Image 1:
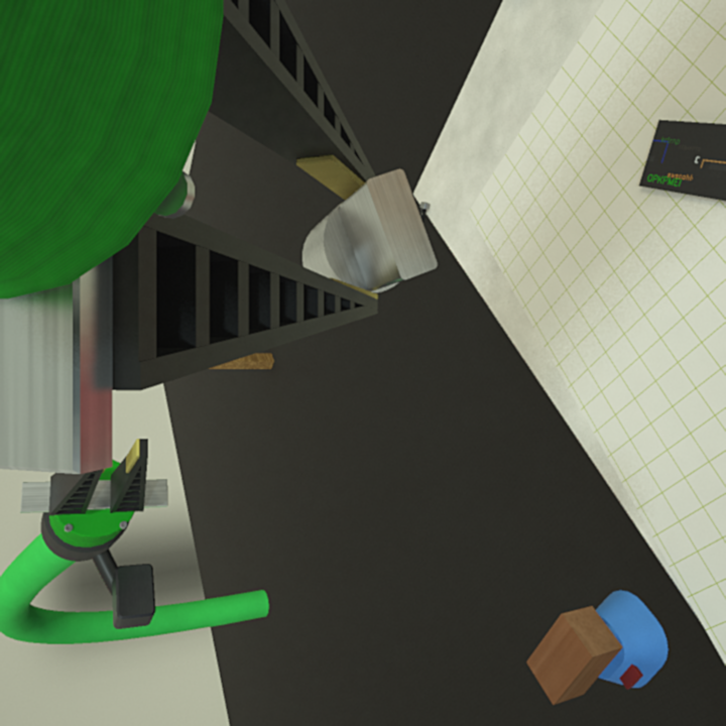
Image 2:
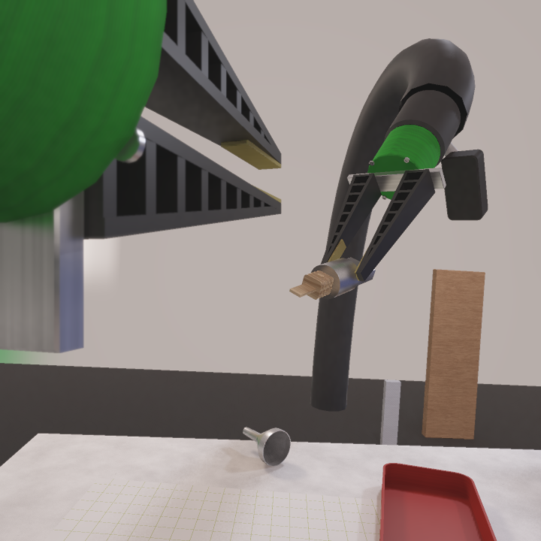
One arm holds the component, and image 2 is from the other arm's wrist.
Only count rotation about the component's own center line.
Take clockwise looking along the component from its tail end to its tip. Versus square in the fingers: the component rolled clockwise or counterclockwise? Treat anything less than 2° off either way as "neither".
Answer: Counterclockwise
